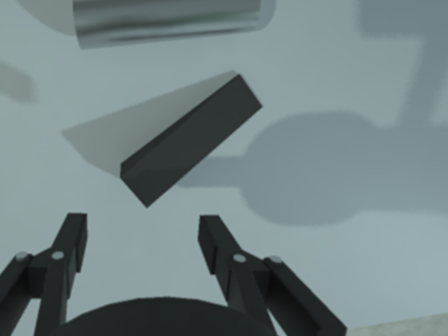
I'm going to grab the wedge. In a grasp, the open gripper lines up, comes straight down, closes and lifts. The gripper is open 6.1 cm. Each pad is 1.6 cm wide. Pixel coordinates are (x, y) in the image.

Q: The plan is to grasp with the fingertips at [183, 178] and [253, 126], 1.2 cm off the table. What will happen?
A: A finger hits the wedge on the way in.
